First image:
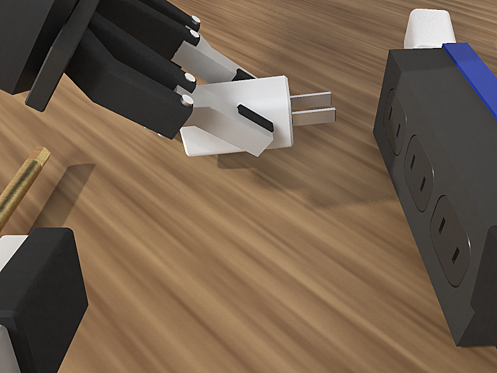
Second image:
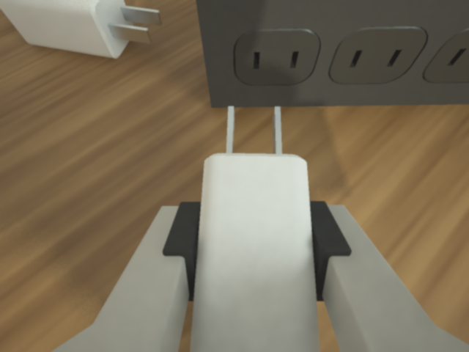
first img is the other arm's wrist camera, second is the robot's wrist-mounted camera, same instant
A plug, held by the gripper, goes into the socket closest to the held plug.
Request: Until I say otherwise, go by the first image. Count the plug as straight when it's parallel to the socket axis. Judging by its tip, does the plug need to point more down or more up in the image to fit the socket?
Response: down
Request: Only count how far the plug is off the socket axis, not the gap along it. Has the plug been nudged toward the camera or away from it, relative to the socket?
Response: Away from it
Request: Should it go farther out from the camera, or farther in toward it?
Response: Farther in toward the camera, 4.7 mm.
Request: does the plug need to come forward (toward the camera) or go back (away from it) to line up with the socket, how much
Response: forward, 4.7 mm
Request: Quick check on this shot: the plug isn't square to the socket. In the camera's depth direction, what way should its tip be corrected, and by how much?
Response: Away from the camera, 5°
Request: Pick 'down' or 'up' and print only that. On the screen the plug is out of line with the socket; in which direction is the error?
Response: up
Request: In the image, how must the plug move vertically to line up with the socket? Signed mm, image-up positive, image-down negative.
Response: -7.6 mm
